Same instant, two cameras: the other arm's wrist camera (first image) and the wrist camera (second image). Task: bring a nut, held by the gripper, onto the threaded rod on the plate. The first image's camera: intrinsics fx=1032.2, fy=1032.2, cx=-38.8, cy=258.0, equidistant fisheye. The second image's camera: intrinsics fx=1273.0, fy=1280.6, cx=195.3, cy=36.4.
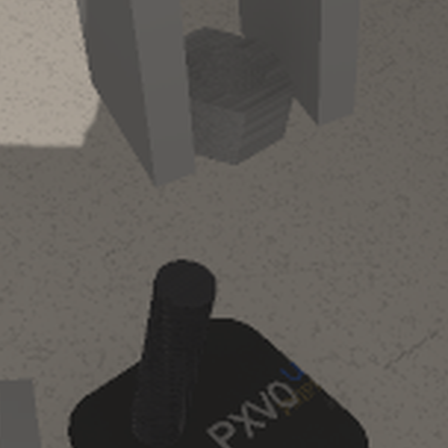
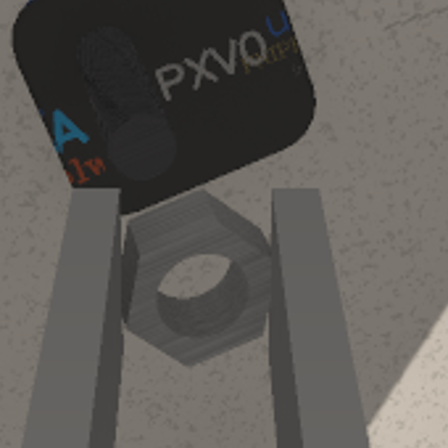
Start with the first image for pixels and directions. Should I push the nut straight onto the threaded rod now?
Yes. It's lined up and straight, so guide it straight on.

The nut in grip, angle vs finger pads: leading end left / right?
left
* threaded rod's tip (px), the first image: (186, 281)
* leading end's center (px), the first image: (215, 120)
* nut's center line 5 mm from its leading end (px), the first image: (221, 89)
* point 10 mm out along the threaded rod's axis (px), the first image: (195, 235)
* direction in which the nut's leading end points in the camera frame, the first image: [0.02, 0.68, 0.73]
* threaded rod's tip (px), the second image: (143, 149)
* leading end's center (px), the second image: (187, 258)
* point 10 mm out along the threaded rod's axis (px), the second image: (156, 181)
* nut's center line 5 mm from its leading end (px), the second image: (196, 280)
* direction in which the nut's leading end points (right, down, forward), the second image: [-0.20, -0.34, 0.92]
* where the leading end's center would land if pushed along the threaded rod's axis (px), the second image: (143, 148)
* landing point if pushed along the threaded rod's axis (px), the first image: (185, 280)
